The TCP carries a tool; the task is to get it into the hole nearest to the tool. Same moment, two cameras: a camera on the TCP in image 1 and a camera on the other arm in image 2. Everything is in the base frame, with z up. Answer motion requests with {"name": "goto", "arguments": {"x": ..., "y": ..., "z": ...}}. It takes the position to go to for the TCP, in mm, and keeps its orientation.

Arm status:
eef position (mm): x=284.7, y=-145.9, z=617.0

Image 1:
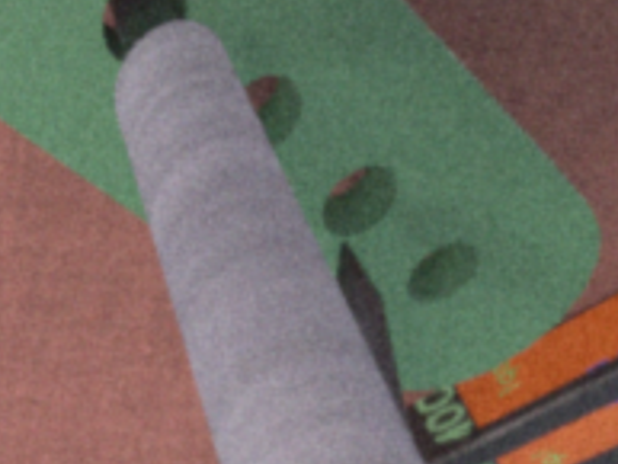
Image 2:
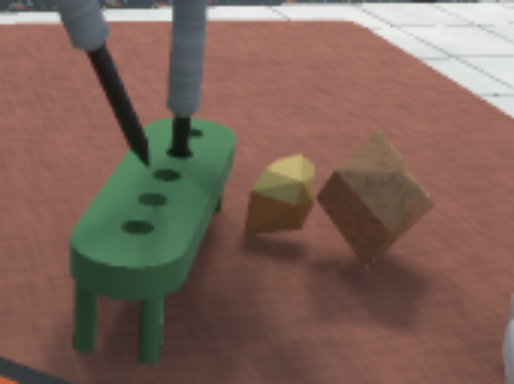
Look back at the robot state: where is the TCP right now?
x=284.7, y=-145.9, z=617.0
